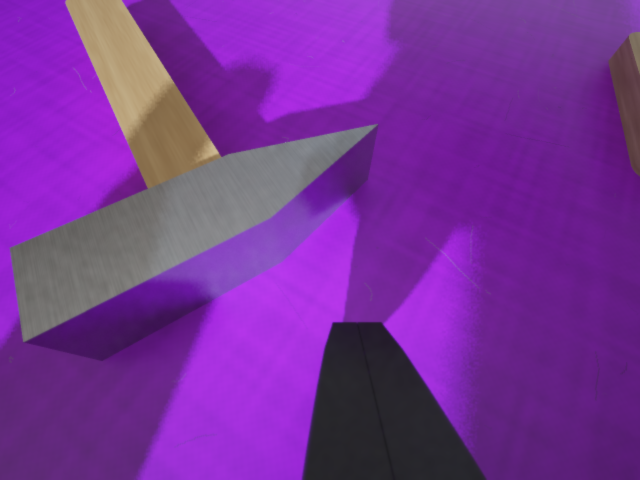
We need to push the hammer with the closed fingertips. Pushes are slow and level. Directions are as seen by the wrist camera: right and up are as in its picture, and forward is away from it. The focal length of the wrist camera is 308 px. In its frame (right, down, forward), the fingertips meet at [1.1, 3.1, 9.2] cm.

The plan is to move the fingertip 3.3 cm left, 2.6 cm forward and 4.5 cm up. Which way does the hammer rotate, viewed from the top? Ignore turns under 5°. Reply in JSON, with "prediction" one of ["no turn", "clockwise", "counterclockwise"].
{"prediction": "counterclockwise"}

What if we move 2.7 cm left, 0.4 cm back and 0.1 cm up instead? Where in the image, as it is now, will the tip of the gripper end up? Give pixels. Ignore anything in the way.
[262, 343]
